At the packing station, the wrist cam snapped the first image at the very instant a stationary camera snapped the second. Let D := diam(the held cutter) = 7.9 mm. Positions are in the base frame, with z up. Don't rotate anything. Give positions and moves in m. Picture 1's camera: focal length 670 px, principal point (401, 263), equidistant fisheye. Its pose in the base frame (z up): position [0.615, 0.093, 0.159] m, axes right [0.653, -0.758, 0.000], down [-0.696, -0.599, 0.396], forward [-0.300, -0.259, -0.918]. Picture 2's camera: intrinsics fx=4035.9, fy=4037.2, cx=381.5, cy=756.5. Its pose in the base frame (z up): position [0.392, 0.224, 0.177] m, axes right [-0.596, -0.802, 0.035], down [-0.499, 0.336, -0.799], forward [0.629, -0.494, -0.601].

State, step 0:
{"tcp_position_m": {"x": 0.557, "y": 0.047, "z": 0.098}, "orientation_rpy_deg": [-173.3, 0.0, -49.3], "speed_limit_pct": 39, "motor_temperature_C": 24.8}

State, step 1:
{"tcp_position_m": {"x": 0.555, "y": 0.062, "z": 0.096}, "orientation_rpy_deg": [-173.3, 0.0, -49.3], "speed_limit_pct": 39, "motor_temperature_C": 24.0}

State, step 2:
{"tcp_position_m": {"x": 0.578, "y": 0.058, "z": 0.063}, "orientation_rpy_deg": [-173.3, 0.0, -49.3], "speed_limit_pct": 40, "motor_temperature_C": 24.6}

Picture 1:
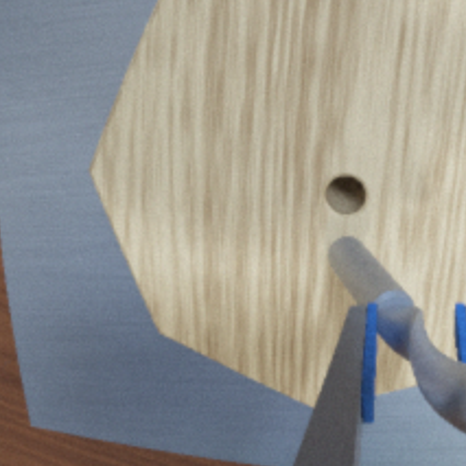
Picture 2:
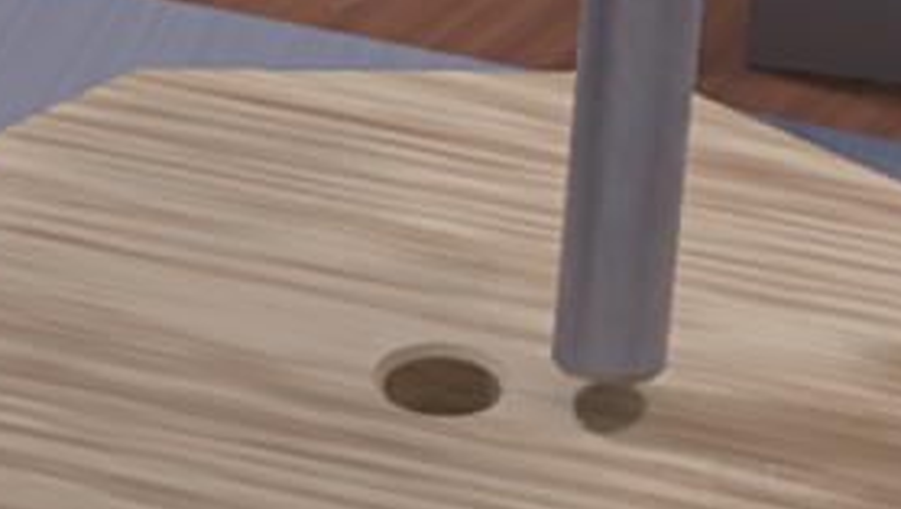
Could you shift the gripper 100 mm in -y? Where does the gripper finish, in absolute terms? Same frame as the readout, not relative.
{"x": 0.578, "y": -0.042, "z": 0.063}

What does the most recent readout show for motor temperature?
24.6 C

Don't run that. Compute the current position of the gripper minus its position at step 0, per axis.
{"x": 0.021, "y": 0.011, "z": -0.035}

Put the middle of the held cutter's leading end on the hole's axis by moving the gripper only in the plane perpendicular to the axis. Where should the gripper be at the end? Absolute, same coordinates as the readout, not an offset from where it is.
{"x": 0.587, "y": 0.065, "z": 0.063}
